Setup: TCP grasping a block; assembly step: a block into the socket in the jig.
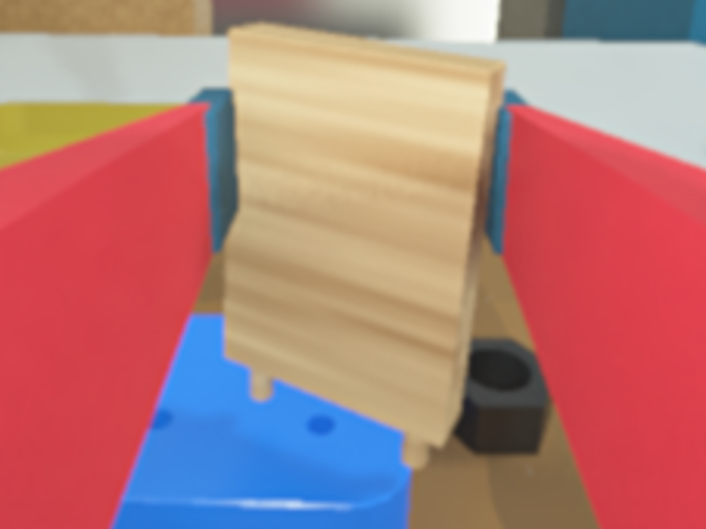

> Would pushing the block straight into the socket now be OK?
No. Tilt the block's top 2° left, pivoting on its bottom. Turn it 26° counterclockwise, as seen from its top. Shift the block 17 mm left and 7 mm to the far side. Then push it straight in.

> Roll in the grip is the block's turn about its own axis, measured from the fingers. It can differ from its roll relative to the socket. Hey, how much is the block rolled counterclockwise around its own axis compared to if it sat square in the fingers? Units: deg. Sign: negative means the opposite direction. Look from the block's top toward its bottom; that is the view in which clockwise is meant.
-26

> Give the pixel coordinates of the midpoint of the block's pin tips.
(333, 426)

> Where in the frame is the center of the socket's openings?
(239, 422)

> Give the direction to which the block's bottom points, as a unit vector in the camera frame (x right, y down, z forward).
[-0.07, 0.96, 0.28]

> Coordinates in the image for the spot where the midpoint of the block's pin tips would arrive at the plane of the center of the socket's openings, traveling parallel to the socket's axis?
(332, 446)

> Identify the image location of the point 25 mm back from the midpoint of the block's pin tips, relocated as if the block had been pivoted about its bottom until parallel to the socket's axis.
(336, 298)

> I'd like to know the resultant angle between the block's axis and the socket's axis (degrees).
2
